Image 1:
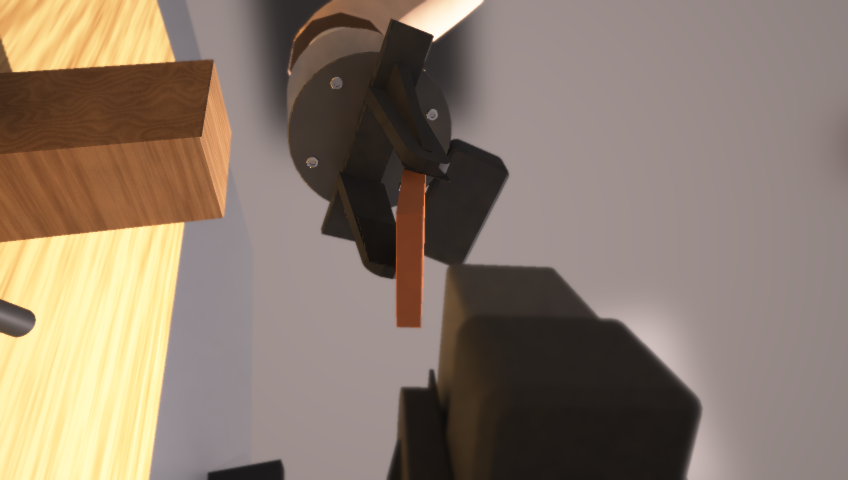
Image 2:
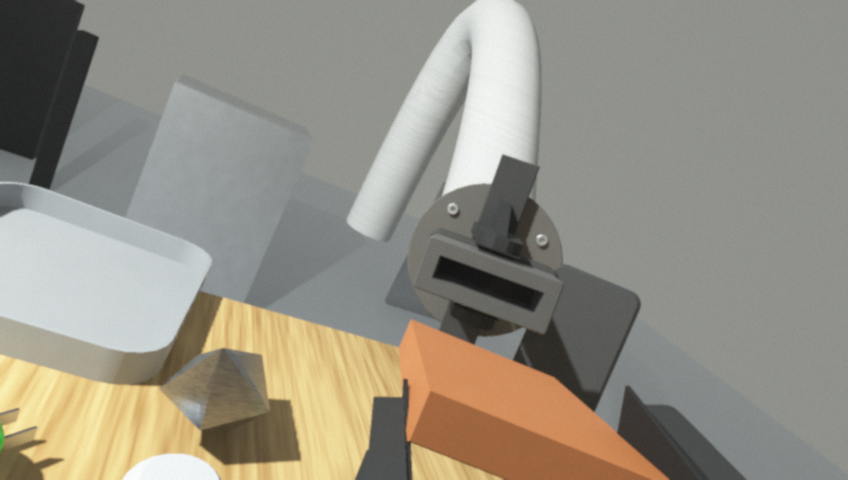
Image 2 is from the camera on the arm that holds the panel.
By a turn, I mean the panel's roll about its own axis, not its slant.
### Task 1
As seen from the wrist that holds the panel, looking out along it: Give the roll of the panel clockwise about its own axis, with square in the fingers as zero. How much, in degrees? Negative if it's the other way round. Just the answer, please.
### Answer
20
